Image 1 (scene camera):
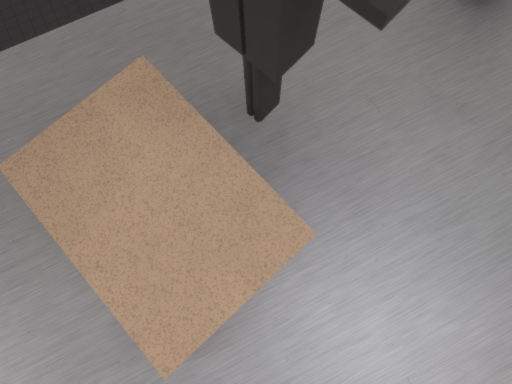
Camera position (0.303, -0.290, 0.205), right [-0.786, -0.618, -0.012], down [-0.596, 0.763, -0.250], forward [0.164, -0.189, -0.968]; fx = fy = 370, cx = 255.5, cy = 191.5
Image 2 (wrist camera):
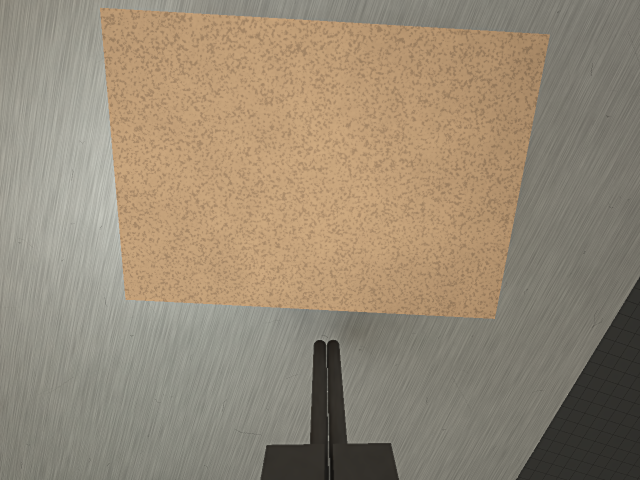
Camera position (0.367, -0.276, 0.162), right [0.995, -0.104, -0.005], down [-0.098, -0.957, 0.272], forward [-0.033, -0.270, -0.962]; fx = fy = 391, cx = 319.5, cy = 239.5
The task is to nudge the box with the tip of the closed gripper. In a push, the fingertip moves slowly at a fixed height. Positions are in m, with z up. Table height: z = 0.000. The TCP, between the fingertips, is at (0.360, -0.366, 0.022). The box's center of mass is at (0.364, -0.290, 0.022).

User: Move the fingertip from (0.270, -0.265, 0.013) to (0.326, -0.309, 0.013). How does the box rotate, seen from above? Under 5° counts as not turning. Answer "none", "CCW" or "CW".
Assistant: CCW
